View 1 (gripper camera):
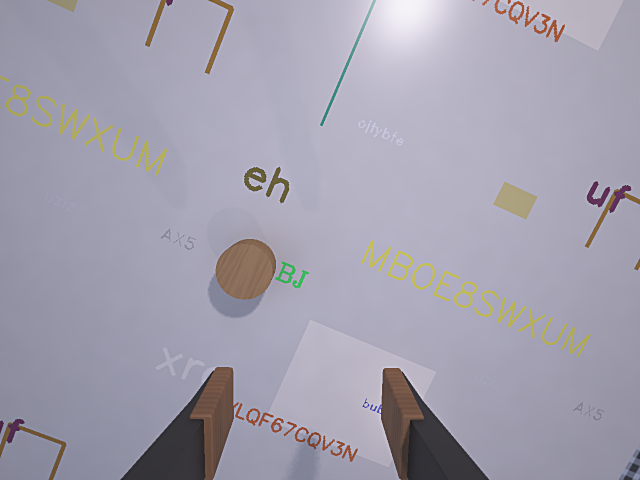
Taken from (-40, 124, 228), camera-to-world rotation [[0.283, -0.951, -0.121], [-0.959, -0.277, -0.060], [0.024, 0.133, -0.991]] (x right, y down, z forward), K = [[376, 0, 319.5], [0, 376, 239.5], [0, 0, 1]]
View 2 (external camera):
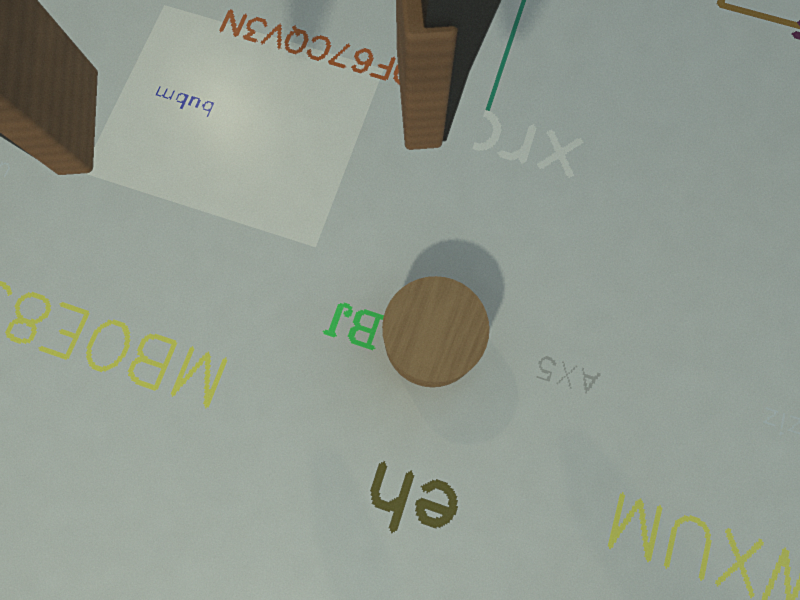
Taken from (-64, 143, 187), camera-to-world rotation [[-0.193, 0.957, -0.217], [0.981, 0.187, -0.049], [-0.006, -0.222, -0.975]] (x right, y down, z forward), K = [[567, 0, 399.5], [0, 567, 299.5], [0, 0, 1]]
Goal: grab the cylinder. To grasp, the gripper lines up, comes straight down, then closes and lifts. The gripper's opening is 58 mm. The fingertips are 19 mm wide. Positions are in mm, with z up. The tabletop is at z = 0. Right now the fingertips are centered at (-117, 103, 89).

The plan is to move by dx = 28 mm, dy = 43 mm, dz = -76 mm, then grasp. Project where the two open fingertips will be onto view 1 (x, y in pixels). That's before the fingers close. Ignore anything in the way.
(199, 260) and (300, 261)

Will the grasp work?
Yes.
